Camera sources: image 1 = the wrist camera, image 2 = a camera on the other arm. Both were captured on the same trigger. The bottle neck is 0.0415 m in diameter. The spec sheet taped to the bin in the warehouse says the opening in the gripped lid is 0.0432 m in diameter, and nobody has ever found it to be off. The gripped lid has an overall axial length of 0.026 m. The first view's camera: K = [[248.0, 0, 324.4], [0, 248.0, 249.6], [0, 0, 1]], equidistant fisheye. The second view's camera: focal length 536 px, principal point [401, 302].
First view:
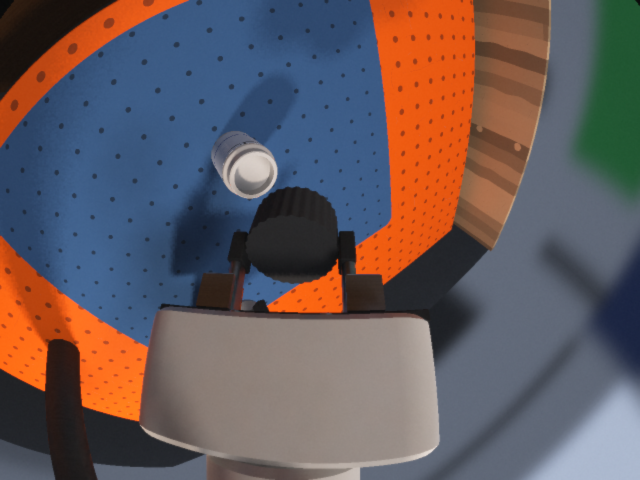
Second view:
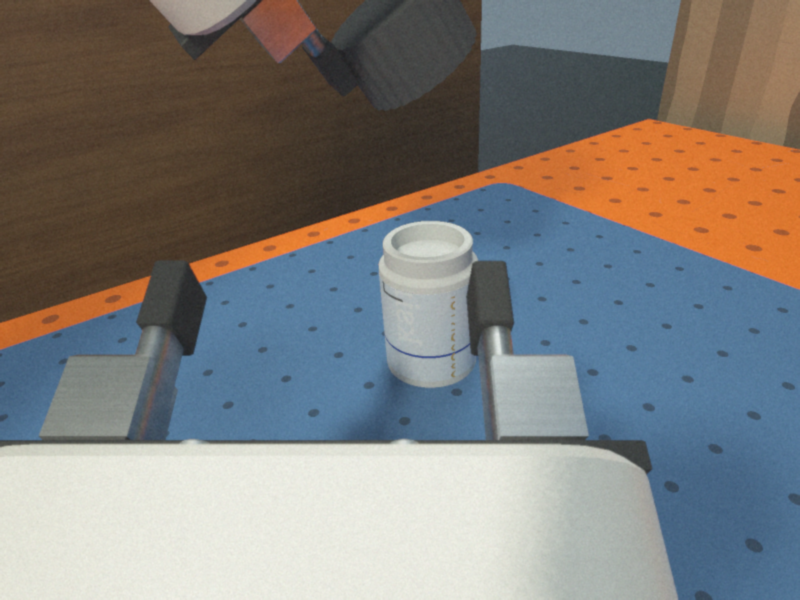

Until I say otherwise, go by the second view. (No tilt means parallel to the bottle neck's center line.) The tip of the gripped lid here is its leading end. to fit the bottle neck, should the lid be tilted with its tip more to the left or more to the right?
left
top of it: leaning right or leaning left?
left
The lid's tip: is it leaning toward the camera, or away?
away
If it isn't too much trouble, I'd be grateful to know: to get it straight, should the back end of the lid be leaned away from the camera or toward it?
Away
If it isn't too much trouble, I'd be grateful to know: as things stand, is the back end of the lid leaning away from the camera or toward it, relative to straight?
Toward
